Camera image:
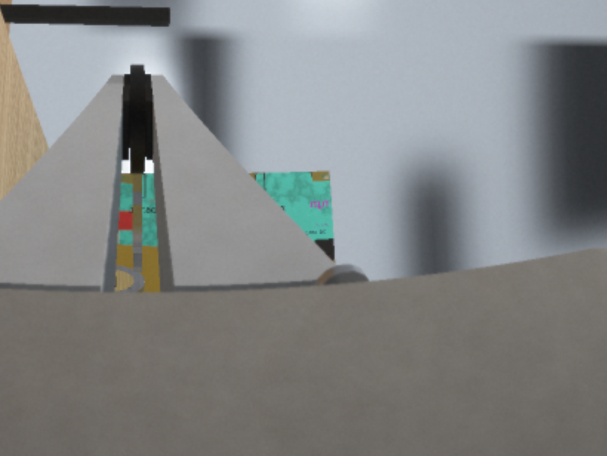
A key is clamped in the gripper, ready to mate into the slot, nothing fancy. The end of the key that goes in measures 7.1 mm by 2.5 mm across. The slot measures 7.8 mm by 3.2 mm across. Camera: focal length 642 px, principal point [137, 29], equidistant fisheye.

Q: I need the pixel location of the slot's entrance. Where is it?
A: [110, 280]

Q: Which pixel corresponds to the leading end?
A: [137, 270]

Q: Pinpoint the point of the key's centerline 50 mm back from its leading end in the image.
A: [137, 93]

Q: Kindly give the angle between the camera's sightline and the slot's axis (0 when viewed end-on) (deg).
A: 62°

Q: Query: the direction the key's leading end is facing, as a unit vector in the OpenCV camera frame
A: [0.00, 0.99, 0.15]

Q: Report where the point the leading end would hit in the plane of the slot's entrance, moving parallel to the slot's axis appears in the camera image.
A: [137, 282]

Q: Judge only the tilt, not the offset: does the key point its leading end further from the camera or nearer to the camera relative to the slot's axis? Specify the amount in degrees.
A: further, 3°

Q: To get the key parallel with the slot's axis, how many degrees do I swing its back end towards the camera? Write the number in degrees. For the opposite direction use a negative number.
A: -3

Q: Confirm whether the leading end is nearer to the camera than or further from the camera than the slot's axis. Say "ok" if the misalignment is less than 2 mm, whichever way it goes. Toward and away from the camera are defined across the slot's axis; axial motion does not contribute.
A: ok
